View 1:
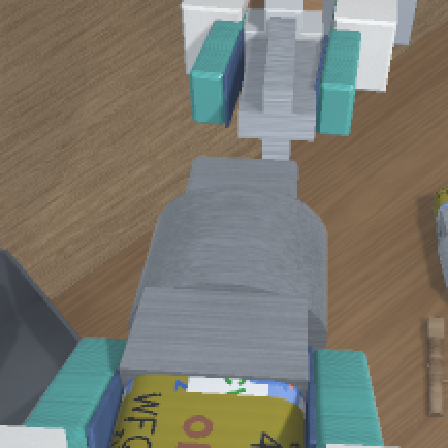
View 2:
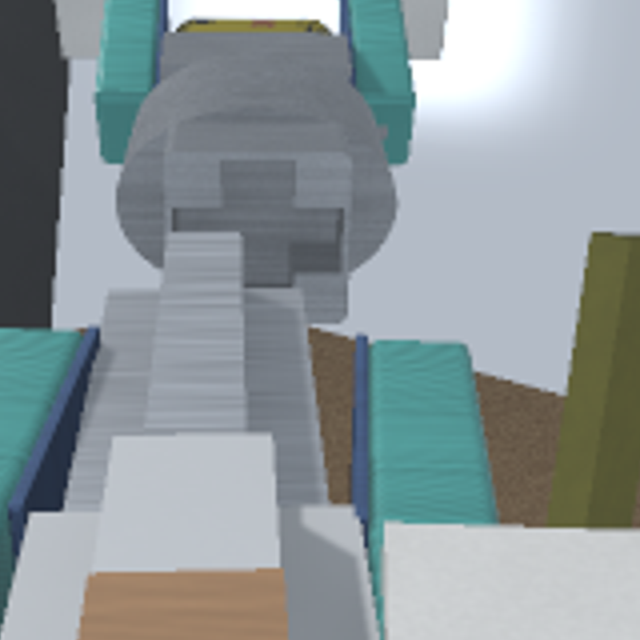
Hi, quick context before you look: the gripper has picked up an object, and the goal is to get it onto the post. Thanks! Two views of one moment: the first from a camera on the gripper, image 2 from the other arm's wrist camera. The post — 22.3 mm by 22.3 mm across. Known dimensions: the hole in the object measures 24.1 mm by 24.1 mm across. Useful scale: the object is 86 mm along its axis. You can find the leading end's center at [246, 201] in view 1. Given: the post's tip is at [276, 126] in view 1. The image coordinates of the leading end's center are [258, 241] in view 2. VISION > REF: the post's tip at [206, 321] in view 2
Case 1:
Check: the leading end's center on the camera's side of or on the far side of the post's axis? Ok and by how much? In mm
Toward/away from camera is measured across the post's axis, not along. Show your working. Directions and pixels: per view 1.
View 1: leading end at [246, 201], post at [276, 126]
View 2: leading end at [258, 241], post at [206, 321]
Let g be the gap along the axis, d the offset away from view 1's camera, and s the offset to the right in view 1
s ≈ -6.5 mm
In view 1 it looks 19.1 mm out along the axis: 0.5 g + 0.86 d + 0.03 s = 19.1
In view 2 it looks 11.5 mm out along the axis: 0.43 g - 0.9 d - 0.11 s = 11.5
Solving: g = 32.5 mm, d = 3.5 mm
Answer: Far side, 3.5 mm
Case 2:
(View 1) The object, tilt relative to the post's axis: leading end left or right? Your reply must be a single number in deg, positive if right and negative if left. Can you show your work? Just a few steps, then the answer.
Leading end at [246, 201]
50 mm back along its center line: [226, 343]
If it were straight, that would be at [230, 344]
The difference has a component of 3.5 px left
At about 4.7 px/mm, that's 3.5 / 4.7 = 0.7 mm
Its rear end leans asin(0.7 / 50) = 1° that way, so its leading end points right
Answer: 1
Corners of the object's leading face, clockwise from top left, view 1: [192, 155], [298, 159], [293, 243], [199, 238]
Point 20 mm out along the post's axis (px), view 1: [274, 165]
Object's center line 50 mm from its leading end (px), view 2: [255, 134]
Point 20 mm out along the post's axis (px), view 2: [208, 255]
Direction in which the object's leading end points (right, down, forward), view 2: [0.05, 0.46, -0.88]
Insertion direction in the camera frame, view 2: [0.07, 0.46, -0.89]
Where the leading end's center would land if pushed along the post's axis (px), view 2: [263, 344]
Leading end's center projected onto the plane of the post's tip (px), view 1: [253, 135]
